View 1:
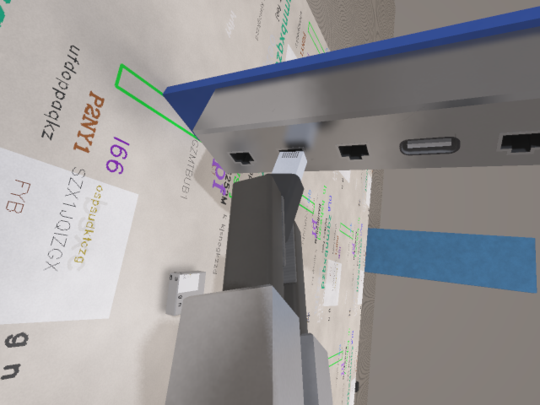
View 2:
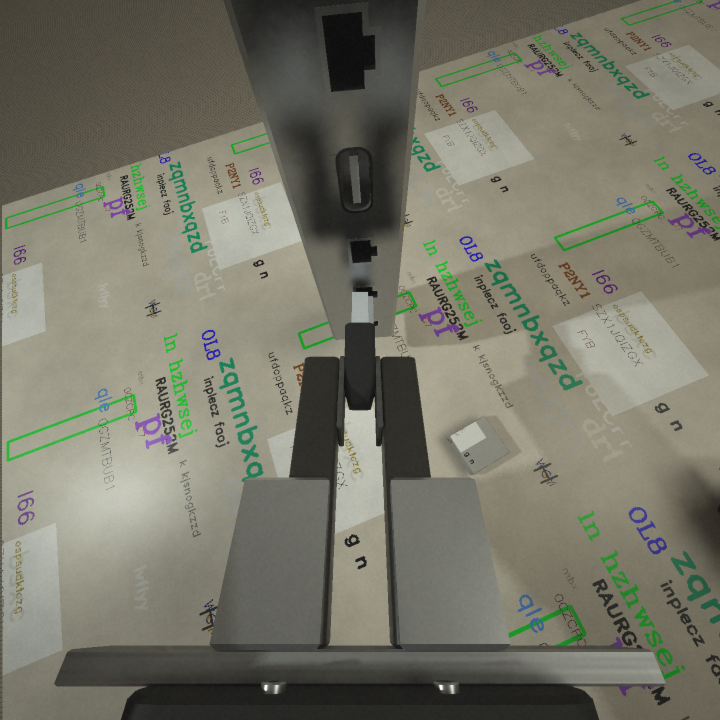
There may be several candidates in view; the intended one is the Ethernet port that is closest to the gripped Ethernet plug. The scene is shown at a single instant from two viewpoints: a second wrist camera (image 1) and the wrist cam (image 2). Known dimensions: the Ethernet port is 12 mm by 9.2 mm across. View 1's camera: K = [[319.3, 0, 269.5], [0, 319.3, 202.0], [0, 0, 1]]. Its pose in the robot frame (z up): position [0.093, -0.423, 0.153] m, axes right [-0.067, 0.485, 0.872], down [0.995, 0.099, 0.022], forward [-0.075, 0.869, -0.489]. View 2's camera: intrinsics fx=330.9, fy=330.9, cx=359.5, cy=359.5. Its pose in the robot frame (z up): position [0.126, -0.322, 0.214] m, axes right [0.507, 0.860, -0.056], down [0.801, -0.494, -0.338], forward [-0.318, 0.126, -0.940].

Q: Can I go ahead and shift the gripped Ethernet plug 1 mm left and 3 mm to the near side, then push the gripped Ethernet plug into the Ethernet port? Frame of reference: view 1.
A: Not yet. That move goes the wrong way. Tilt the gripped Ethernet plug's tail end 2.1° to the far side, pivoting on its leading end. Twist it 3.2° counterclockwise, as seen from its tail end. Move the gripped Ethernet plug 1 mm left and 3 mm to the far side. Then push it straight in.
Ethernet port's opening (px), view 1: (292, 154)
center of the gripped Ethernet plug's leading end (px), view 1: (293, 156)
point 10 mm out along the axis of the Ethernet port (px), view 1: (286, 170)
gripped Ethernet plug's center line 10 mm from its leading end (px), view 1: (287, 172)
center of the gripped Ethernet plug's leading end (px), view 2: (360, 298)
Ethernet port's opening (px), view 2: (364, 294)
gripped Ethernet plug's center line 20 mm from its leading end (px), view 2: (360, 342)
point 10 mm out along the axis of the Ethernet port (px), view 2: (365, 315)
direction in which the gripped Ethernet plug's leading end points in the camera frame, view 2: [0.00, -0.94, 0.34]
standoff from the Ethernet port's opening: 3 mm
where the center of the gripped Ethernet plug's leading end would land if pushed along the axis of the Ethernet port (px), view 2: (359, 292)
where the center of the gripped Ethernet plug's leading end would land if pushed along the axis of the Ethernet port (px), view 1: (295, 151)
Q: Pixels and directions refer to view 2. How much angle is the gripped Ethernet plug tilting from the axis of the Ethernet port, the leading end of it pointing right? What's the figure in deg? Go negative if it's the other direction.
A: 2.4
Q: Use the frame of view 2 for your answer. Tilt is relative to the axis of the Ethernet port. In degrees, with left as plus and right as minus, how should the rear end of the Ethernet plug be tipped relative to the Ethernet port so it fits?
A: -2.4°
